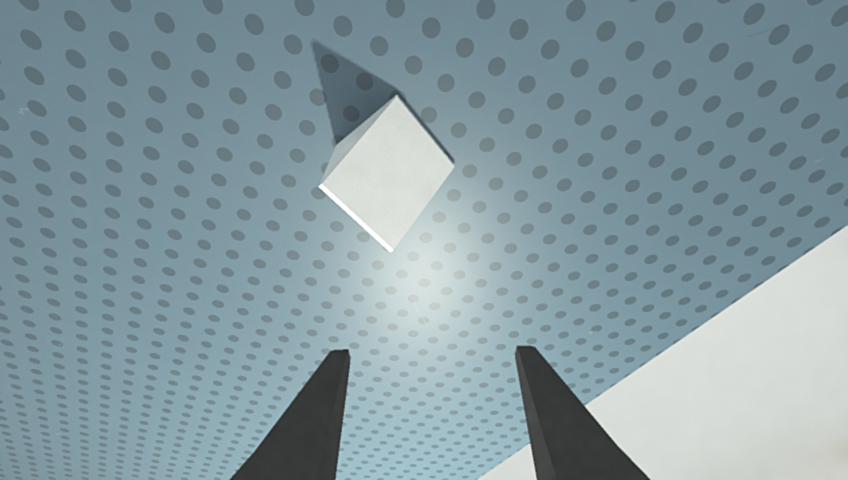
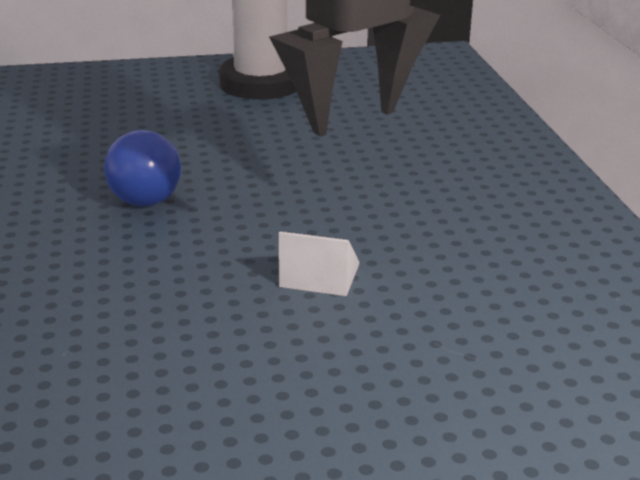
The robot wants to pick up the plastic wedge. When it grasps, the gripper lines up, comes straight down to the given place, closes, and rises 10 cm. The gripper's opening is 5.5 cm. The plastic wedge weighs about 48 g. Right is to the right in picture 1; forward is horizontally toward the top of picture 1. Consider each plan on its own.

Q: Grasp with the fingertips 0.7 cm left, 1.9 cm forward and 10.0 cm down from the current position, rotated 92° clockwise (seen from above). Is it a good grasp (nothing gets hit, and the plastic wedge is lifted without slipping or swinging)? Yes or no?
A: No

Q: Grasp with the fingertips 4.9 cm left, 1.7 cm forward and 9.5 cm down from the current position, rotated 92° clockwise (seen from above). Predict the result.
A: A finger catches its edge, and pushes it aside.

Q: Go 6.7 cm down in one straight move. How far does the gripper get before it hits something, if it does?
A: All the way
